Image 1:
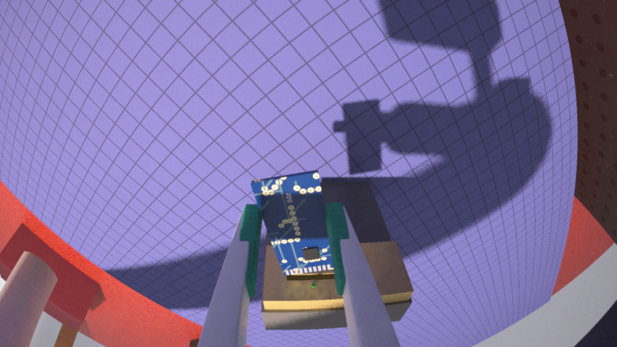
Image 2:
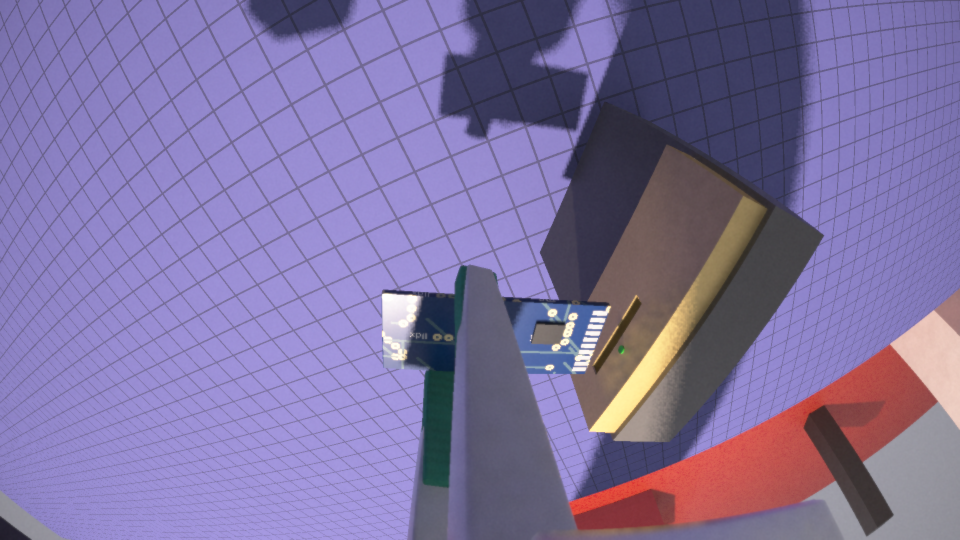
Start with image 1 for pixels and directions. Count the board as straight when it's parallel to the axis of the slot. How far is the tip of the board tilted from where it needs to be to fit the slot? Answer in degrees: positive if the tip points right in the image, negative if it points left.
+10.7°

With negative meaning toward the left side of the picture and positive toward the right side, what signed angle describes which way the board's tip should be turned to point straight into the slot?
-10.7°

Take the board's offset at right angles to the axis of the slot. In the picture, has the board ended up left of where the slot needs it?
Yes
